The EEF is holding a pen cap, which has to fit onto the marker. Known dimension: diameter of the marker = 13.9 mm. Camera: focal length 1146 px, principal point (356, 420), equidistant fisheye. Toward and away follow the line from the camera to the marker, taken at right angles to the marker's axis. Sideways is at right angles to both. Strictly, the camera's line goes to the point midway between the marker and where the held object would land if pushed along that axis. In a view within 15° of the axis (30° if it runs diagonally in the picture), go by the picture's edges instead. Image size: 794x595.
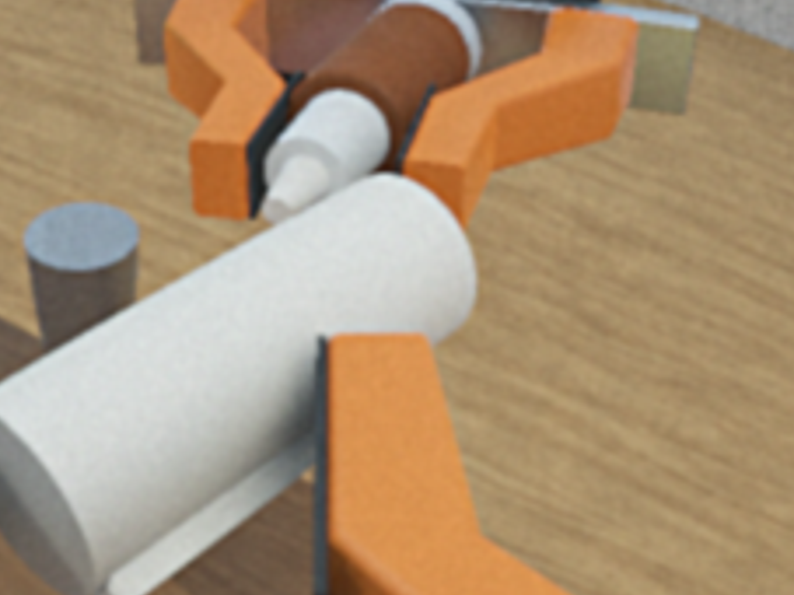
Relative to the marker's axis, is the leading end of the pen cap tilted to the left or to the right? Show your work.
Leading end at (406, 256)
30 mm back along its center line: (181, 399)
If it were straight, that would be at (290, 440)
The difference has a component of 109.2 px to the left
At about 12.22 px/mm, that's 109.2 / 12.22 = 8.9 mm
Its back end leans asin(8.9 / 30) = 17° that way, so its leading end points to the right
Answer: Right

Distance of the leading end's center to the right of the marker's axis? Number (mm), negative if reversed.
14.8

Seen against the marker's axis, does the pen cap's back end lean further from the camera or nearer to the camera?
Further

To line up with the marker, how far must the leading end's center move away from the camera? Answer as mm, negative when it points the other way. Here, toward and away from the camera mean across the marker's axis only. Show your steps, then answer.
Leading end at (406, 256), marker at (276, 211)
Gap along the axis ≈ 28.7 mm
Pushed straight on, it lands at (478, 142)
Its miss has a component of 177.7 px nearer to the camera
Scale that way ≈ 6.67 px/mm
Offset = 177.7 / 6.67 = 26.6 mm
Answer: 26.6

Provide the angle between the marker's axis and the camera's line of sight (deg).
37

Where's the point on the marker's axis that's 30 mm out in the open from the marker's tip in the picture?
(173, 332)

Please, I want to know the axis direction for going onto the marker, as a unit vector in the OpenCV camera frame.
[0.34, -0.59, 0.73]
